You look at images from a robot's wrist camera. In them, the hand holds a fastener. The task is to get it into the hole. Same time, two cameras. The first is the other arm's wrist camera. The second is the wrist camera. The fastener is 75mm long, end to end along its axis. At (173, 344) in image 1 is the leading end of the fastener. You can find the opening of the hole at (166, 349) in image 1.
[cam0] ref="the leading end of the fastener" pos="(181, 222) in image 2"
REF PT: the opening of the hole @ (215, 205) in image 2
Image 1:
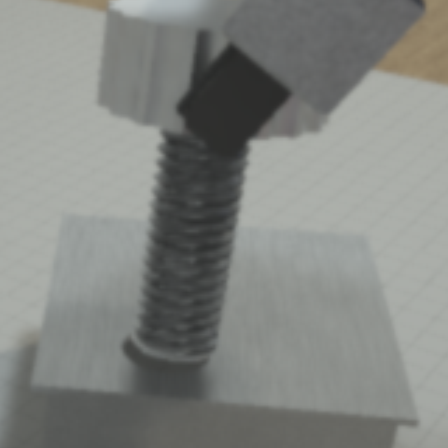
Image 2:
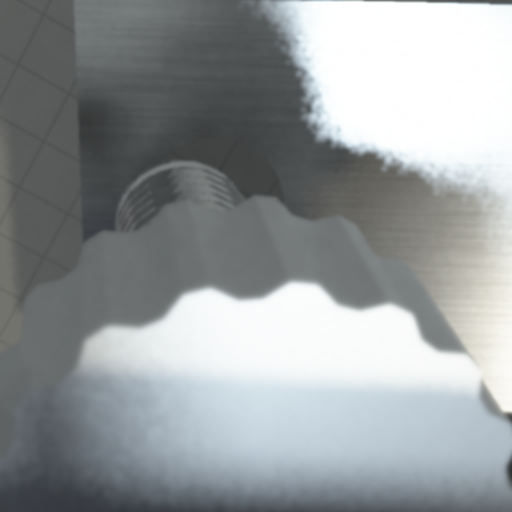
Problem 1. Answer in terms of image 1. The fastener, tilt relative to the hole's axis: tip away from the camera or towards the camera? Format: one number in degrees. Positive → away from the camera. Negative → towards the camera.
-8
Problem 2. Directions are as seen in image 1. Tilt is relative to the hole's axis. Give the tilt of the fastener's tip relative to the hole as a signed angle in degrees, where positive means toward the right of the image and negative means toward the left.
-2°
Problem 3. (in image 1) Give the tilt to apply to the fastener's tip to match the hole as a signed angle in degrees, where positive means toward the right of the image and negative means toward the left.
+2°
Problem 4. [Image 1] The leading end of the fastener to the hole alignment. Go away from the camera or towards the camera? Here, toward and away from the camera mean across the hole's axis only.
away
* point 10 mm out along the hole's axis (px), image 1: (170, 313)
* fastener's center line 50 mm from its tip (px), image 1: (206, 131)
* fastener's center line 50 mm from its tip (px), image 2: (221, 393)
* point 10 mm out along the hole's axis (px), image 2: (214, 227)
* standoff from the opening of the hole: 4.5 mm
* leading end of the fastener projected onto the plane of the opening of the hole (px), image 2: (182, 212)
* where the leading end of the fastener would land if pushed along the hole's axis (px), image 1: (171, 361)
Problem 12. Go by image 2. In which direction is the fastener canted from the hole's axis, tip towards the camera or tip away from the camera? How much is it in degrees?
towards, 1°
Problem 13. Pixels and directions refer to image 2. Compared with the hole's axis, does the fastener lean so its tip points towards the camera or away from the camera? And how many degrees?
towards, 1°
